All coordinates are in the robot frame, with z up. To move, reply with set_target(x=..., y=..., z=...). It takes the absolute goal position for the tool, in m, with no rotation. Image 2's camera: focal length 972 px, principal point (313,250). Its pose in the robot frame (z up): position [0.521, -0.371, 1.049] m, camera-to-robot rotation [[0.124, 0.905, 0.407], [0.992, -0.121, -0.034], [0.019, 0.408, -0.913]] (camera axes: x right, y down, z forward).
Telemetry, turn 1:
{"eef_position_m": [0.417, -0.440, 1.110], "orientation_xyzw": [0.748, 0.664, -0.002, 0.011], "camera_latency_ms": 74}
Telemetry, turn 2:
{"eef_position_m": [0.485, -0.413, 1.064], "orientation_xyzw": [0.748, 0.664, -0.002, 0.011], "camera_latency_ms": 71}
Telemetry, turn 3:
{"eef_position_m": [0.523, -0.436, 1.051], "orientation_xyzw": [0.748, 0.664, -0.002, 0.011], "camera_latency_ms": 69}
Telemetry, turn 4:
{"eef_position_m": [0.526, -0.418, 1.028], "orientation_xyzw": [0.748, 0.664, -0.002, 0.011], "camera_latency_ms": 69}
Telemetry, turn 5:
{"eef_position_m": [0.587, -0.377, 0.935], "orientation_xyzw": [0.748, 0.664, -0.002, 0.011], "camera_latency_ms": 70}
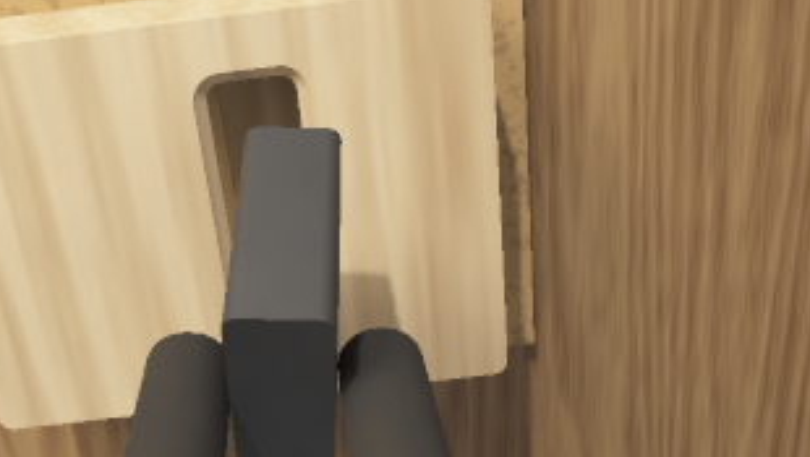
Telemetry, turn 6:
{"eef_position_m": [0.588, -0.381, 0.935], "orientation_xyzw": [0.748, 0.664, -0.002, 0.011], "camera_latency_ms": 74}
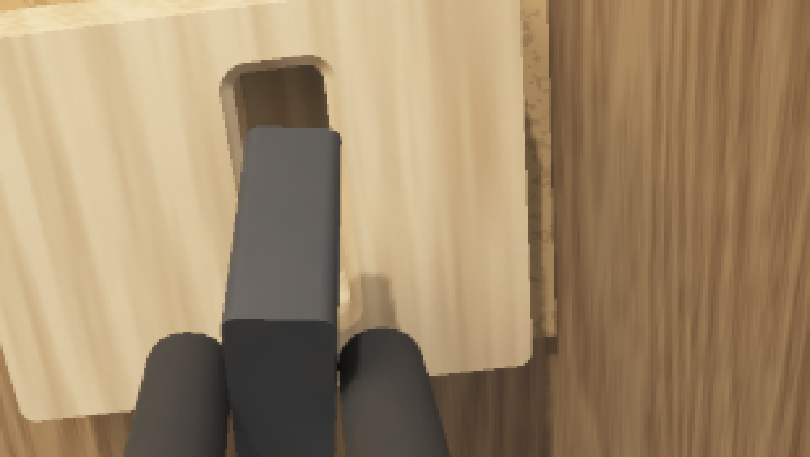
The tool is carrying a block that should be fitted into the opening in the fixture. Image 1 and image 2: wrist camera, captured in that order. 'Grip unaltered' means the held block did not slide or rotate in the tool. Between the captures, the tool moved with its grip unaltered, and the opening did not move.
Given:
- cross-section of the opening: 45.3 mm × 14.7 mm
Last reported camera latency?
74 ms
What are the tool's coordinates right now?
[0.588, -0.381, 0.935]
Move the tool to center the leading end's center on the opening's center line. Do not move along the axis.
set_target(x=0.588, y=-0.381, z=0.935)
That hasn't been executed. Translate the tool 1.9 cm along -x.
set_target(x=0.569, y=-0.381, z=0.935)
